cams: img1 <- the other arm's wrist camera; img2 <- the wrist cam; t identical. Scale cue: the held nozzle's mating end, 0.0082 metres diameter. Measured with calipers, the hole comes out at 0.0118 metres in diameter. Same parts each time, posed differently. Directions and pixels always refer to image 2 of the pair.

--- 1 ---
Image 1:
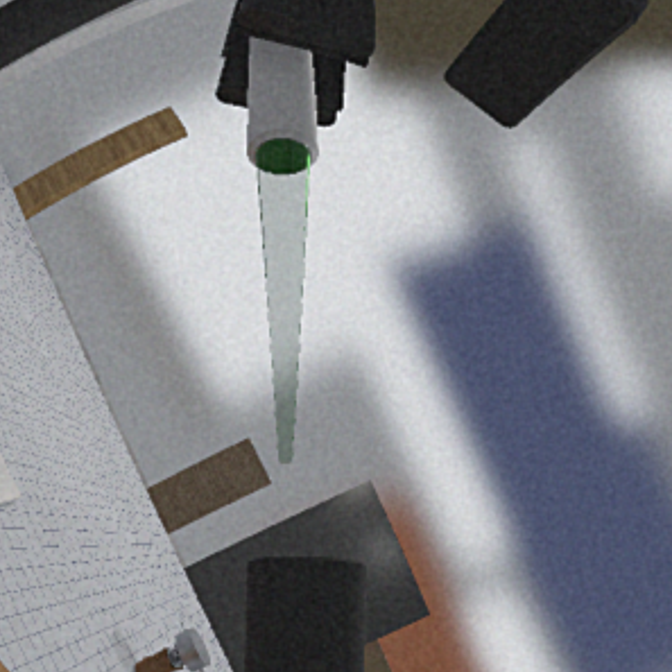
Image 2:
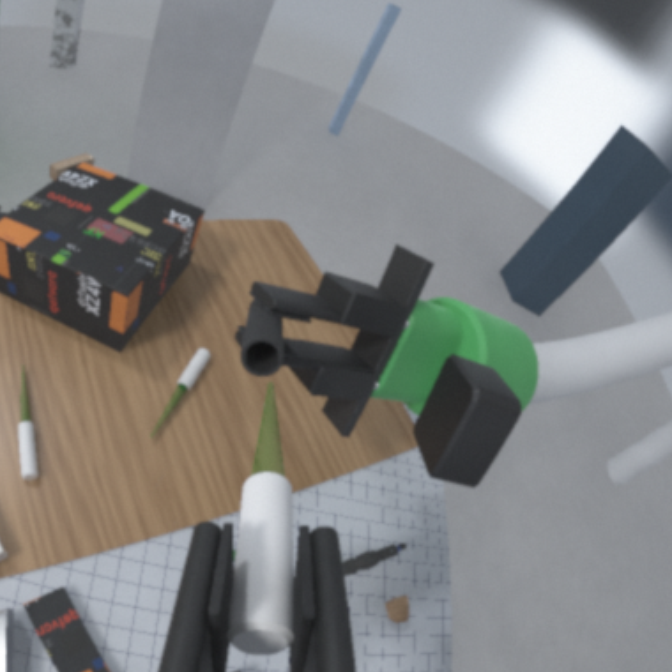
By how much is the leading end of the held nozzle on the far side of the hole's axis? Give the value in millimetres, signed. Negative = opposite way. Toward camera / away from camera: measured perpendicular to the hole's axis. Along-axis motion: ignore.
3.9
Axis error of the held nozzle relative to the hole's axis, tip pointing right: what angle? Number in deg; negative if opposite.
0

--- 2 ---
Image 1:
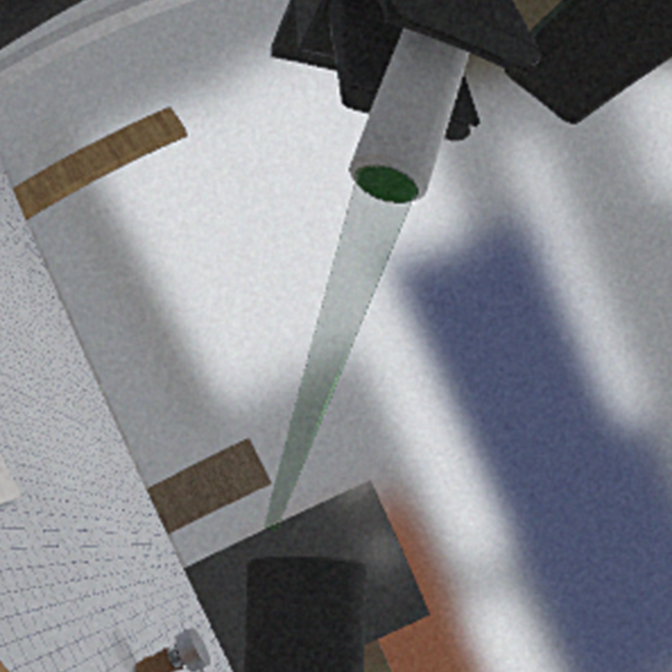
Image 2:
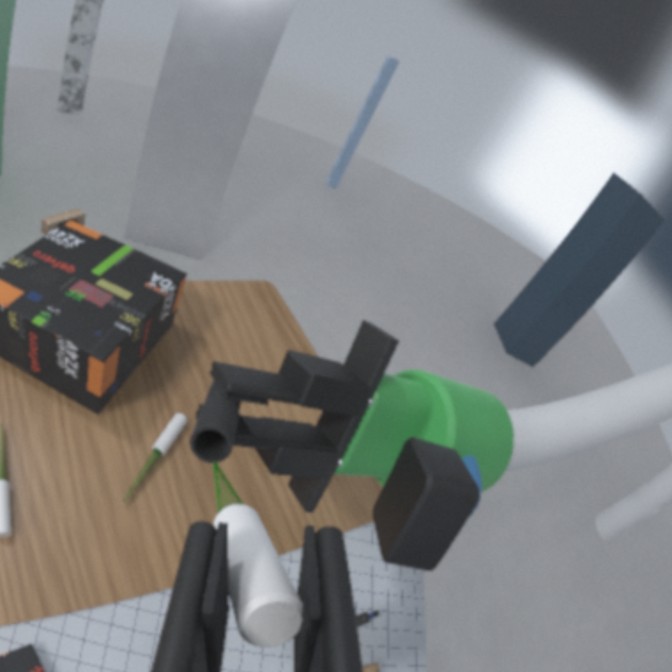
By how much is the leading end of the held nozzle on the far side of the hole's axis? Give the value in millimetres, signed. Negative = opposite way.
4.7
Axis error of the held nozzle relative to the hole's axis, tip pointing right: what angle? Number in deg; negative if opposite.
-9

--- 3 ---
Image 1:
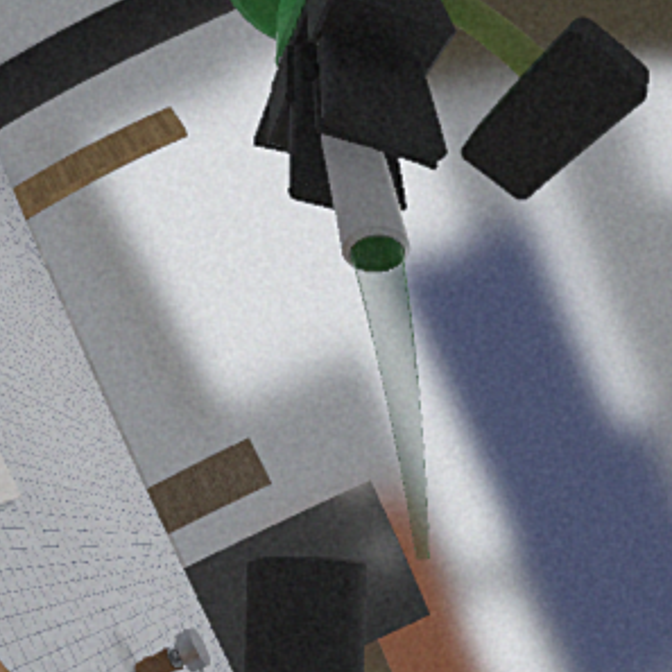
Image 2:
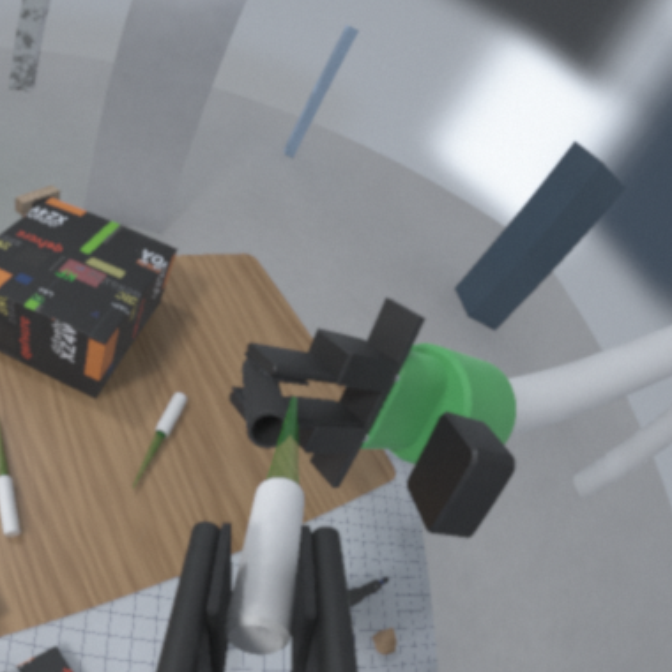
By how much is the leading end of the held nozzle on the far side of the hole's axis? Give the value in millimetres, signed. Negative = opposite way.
-9.7
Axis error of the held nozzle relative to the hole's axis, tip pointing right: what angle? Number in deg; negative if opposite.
11

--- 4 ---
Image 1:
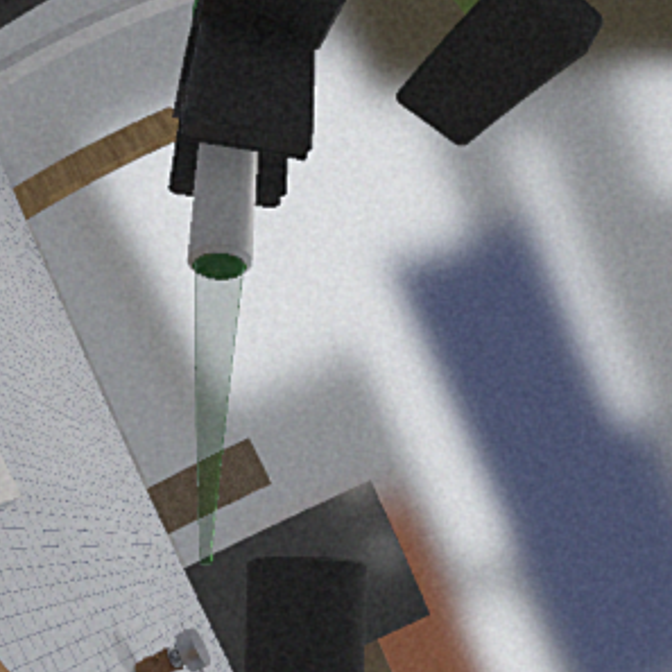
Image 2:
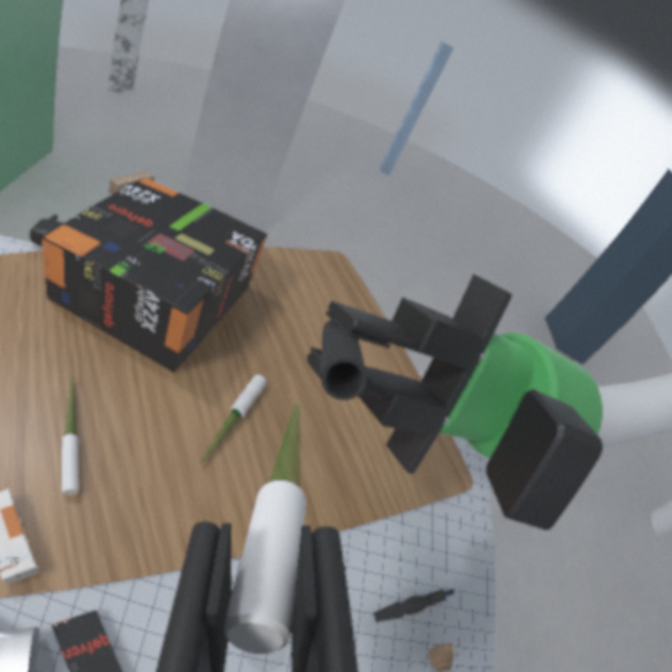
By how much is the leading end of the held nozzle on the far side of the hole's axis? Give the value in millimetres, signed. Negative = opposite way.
9.9
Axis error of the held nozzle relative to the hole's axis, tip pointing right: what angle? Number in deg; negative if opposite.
0
